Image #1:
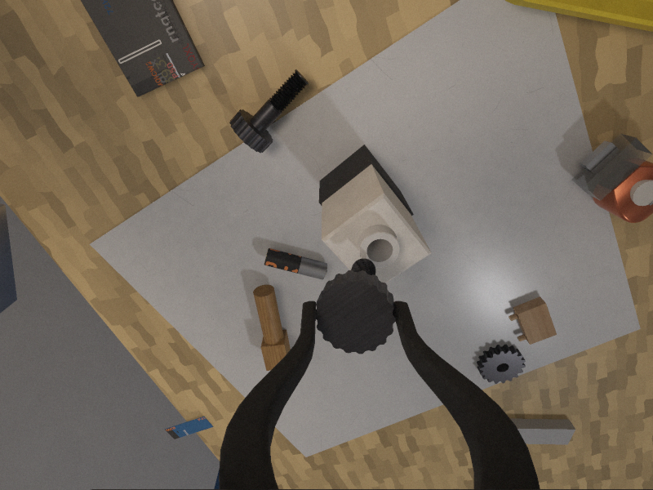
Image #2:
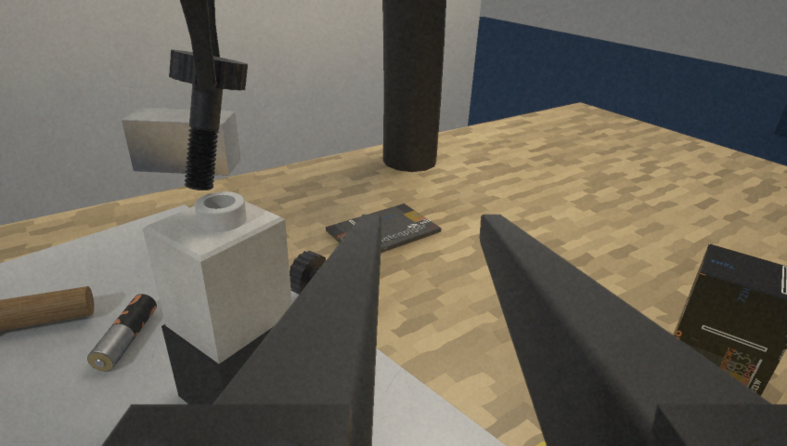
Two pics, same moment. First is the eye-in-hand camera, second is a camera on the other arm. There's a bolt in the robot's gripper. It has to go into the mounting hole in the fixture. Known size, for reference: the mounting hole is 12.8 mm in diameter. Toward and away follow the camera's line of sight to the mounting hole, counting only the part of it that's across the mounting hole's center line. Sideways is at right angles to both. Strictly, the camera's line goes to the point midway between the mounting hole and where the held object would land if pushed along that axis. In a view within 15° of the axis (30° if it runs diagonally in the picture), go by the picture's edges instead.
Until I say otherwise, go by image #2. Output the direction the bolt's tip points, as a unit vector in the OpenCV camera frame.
[-0.19, 0.94, 0.29]

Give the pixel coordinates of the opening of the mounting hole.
(219, 201)

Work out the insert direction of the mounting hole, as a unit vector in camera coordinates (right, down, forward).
[-0.03, 0.87, 0.49]

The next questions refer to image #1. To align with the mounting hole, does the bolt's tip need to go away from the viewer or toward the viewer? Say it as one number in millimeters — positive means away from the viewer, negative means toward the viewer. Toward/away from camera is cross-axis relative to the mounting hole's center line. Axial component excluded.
-6.1

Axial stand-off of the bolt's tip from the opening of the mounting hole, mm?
3.9 mm

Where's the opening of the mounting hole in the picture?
(379, 250)

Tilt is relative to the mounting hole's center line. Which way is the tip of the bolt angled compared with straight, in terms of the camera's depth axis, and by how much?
Away from the camera, 14°

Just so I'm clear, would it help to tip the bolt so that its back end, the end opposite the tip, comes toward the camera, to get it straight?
No

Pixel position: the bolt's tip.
(363, 269)

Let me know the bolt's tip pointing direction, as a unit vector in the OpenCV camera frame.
[0.17, -0.26, 0.95]

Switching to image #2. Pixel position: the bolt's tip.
(198, 186)

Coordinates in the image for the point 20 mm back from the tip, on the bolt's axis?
(203, 140)

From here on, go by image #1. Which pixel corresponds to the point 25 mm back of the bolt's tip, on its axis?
(360, 288)

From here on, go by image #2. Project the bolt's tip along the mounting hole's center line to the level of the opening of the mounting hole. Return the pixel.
(200, 195)

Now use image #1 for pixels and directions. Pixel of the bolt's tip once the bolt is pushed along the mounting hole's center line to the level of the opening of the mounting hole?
(363, 265)

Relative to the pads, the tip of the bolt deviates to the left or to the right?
Right

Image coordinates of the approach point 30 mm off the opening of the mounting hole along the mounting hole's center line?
(389, 284)

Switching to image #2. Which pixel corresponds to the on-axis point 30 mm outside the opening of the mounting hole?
(209, 133)

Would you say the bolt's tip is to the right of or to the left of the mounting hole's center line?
Left

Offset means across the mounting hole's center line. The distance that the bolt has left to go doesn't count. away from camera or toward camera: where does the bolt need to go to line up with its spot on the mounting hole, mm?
toward camera, 8.8 mm

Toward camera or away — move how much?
8.8 mm toward the camera.
